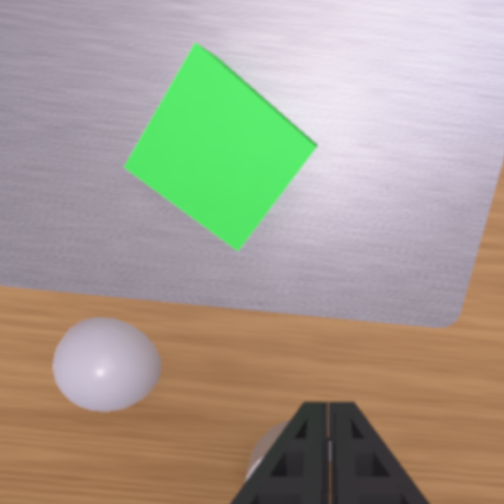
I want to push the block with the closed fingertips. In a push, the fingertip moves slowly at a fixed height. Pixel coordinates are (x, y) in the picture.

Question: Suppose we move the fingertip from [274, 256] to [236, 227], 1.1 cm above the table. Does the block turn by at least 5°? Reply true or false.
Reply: true
